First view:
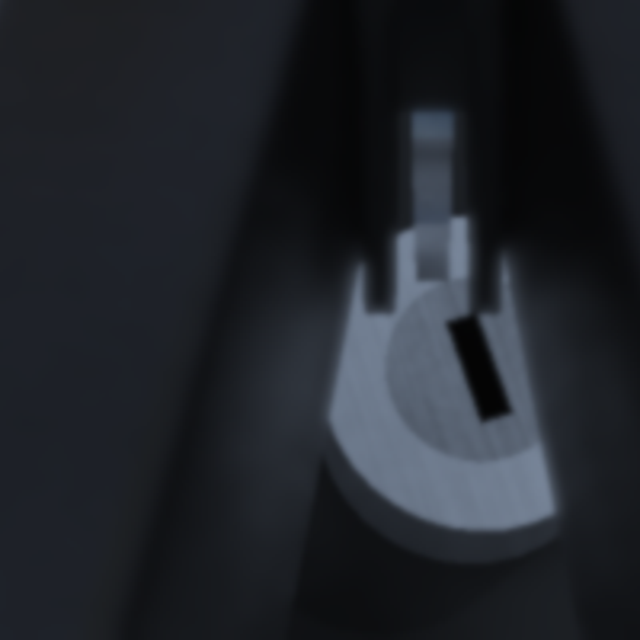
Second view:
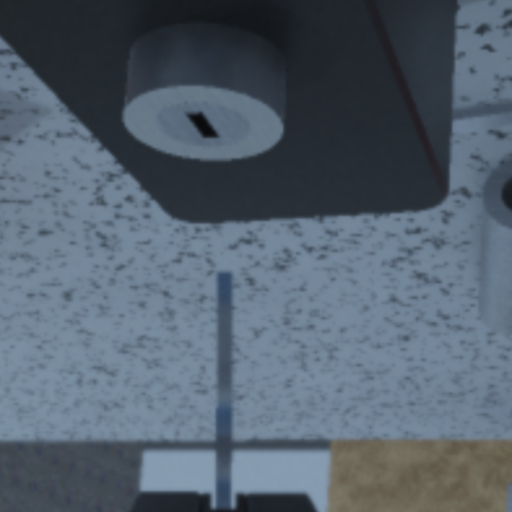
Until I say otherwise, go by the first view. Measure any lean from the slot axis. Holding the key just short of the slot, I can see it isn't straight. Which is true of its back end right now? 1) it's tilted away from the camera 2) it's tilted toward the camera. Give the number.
1
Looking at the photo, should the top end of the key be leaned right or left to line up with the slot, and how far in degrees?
Right, 5°
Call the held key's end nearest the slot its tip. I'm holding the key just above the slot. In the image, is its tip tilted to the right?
Yes
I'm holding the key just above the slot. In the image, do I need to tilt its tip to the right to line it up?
No
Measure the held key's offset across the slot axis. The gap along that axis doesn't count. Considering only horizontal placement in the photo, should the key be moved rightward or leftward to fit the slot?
It should be moved rightward.
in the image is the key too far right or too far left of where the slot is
too far left
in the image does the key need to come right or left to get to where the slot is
right
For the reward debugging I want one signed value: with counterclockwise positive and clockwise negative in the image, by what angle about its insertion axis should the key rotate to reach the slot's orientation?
19°
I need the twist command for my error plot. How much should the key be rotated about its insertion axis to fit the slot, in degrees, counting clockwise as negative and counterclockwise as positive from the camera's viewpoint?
19°
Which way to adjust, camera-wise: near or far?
Far.
